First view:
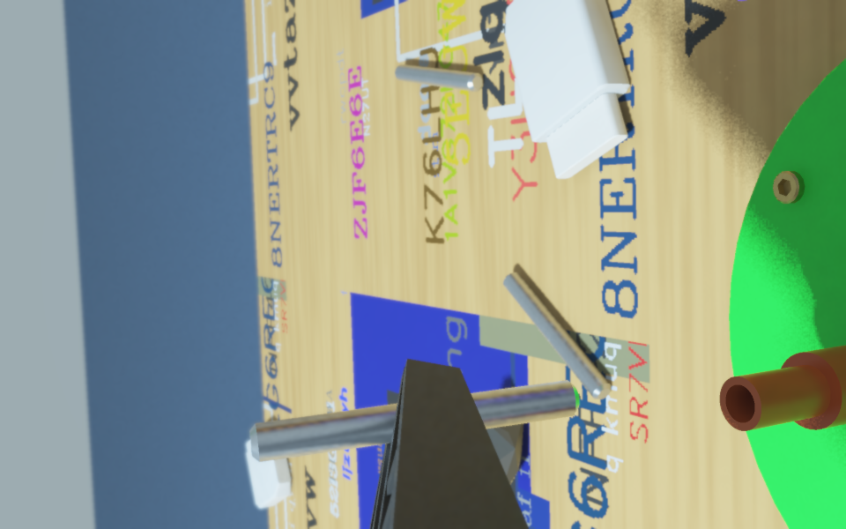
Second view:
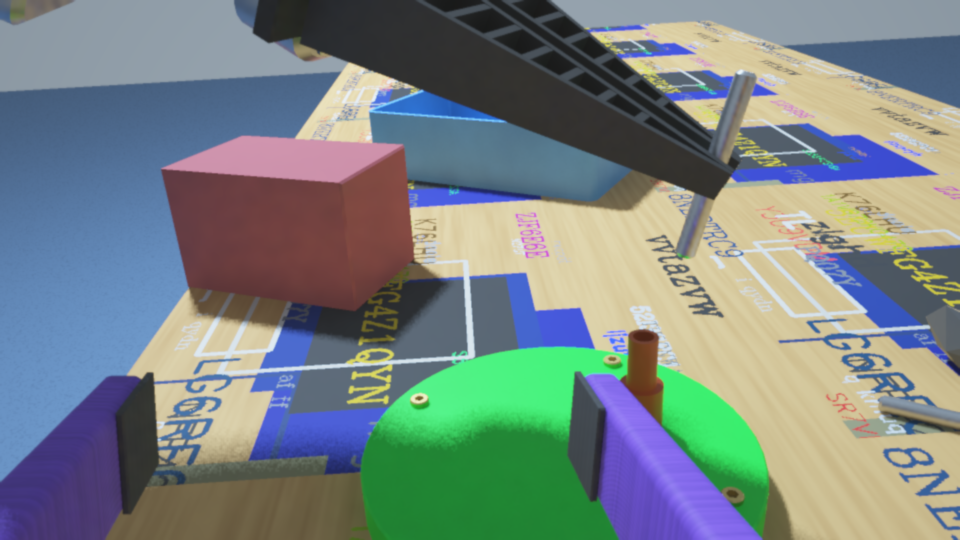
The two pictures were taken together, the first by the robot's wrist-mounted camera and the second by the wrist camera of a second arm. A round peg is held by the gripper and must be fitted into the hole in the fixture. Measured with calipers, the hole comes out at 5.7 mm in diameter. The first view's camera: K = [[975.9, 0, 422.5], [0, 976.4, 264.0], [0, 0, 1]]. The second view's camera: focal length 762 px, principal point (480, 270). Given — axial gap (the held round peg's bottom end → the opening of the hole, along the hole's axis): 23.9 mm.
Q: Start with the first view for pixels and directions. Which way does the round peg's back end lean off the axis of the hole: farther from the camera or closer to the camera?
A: farther

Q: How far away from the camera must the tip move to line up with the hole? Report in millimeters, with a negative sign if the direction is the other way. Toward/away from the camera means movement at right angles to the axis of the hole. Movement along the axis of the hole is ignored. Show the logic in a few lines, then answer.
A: The first view: tip at (574, 397), hole at (740, 403)
The second view: tip at (684, 256), hole at (643, 336)
Let g be the gap along the axis, d the offset away from the first view's camera, and s the offset downward in the first view
s ≈ -5.0 mm
In the first view it looks 22.1 mm out along the axis: 0.7 g + 0.71 d + 0.02 s = 22.1
In the second view it looks 9.1 mm across the axis (right is positive): 0.86 d - 0.52 s = 9.1
Solving: g = 24.0 mm, d = 7.6 mm
Answer: -7.6
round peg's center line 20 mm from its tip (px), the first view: (441, 416)
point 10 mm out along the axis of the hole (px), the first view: (690, 413)
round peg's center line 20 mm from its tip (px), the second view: (710, 180)
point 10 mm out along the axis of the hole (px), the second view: (644, 303)
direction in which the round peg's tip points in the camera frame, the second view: [-0.23, 0.91, 0.34]
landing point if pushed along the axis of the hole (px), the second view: (678, 339)
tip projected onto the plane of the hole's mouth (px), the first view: (697, 377)

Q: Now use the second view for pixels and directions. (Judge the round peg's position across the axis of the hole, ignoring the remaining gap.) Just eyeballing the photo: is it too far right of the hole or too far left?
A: It's too far right.

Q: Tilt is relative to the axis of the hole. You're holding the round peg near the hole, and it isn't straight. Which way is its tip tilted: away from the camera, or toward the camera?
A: toward
